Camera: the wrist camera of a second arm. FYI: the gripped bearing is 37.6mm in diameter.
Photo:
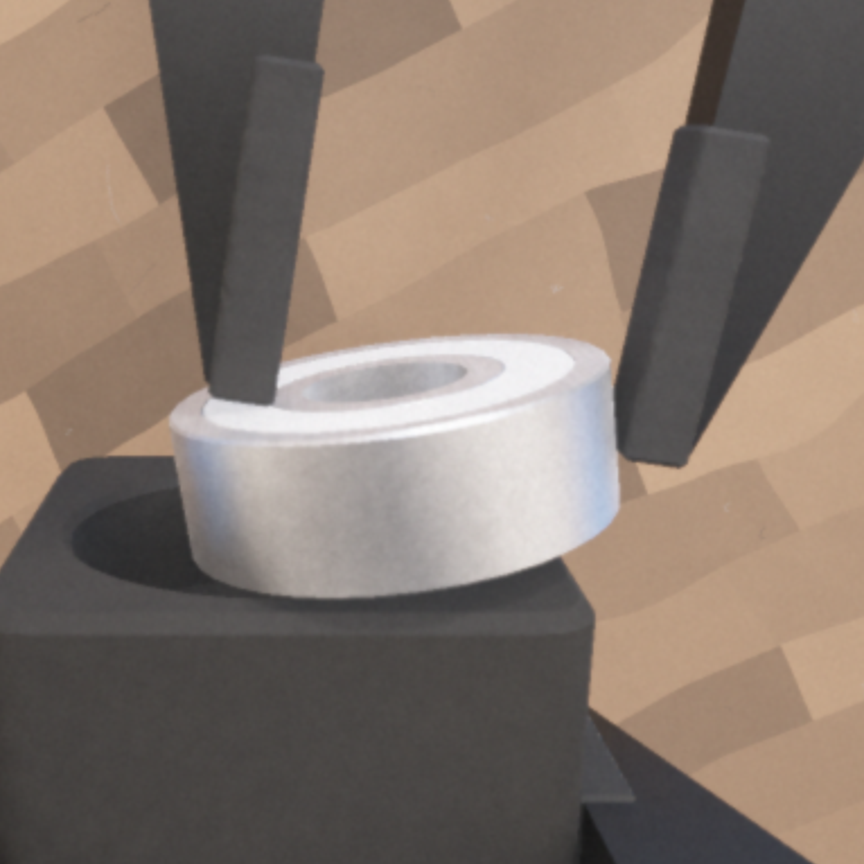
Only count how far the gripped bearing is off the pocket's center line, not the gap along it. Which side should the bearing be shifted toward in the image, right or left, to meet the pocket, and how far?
Left, 12 mm
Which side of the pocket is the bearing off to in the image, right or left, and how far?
Right, 12 mm
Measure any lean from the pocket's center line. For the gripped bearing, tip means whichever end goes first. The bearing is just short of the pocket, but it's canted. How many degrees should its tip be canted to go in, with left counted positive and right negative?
+9°
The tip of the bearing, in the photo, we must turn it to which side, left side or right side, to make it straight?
left
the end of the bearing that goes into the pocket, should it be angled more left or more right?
left
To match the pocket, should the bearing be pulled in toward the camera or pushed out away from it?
Pushed out
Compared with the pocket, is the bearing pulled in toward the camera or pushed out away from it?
Pulled in
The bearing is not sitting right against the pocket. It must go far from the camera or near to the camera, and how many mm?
Far from the camera, by 7 mm.
